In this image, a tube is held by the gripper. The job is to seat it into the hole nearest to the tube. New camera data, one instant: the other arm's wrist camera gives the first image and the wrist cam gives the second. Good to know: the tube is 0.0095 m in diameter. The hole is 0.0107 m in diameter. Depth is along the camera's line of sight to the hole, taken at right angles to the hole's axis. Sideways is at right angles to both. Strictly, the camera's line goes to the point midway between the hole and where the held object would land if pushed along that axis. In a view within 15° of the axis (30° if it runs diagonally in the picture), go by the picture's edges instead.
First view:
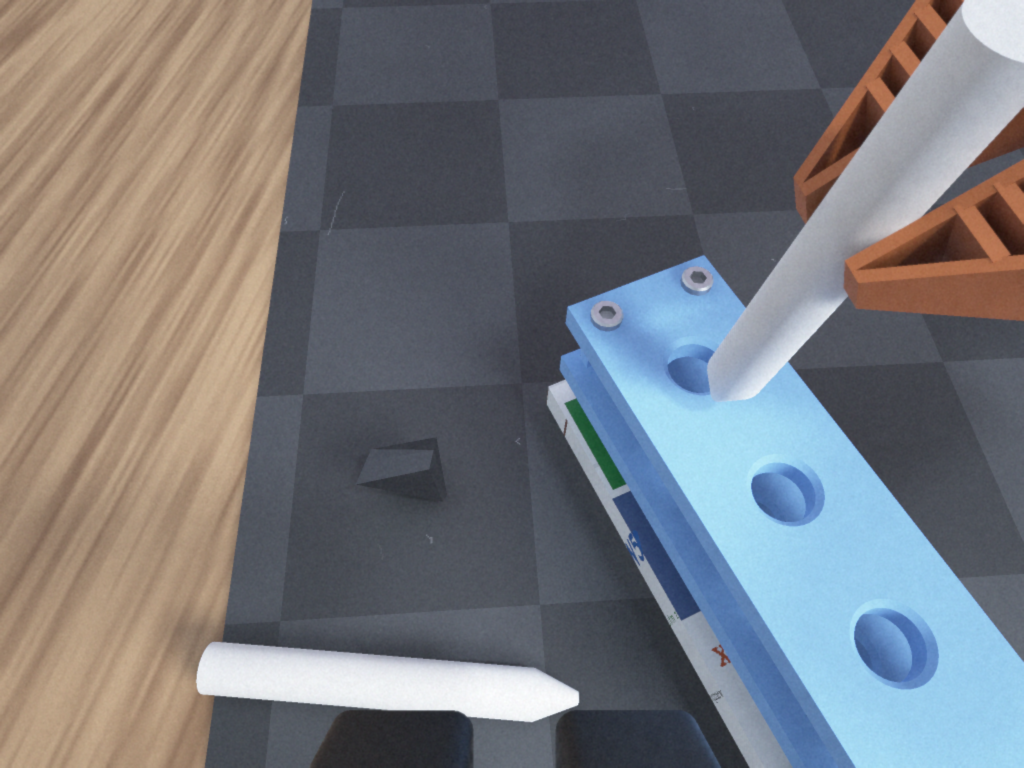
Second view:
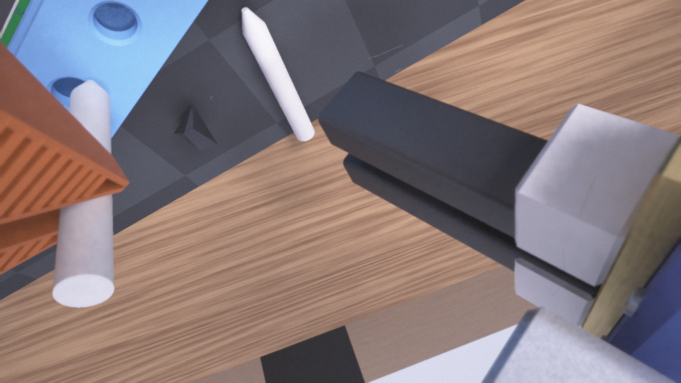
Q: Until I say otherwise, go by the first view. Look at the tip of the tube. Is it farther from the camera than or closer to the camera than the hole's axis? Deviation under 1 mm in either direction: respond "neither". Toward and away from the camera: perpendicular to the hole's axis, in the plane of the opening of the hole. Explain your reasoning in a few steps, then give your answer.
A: The first view: leading end at [717, 395], hole at [697, 364]
The second view: leading end at [91, 83], hole at [72, 95]
Let g be the gap along the axis, d the offset away from the first view's camera, and s the offset to the right in the first view
s ≈ 5.5 mm
In the first view it looks -3.7 mm out along the axis: 0.57 g + 0.82 d - 0.03 s = -3.7
In the second view it looks 4.3 mm across the axis (right is positive): -0.96 d - 0.28 s = 4.3
Solving: g = 2.5 mm, d = -6.1 mm
Answer: Closer
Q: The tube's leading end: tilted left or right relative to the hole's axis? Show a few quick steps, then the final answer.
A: Leading end at [717, 395]
50 mm back along its center line: [874, 202]
If it were straight, that would be at [834, 180]
The difference has a component of 45.7 px right
At about 9.39 px/mm, that's 45.7 / 9.39 = 4.9 mm
Its rear end leans asin(4.9 / 50) = 6° that way, so its leading end points left
Answer: Left
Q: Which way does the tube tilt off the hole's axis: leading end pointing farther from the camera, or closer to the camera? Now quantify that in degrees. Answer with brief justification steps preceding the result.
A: If it were straight, the tube would be seen about 34° from end-on
It's seen about 33° from end-on
Its rear end leans 34 - 33 = 1° closer to the camera, so its leading end points farther from the camera
Answer: Farther, 1°
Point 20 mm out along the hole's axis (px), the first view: [727, 298]
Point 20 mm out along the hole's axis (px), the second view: [69, 141]
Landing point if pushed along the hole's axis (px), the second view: [91, 78]
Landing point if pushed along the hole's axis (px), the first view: [713, 403]
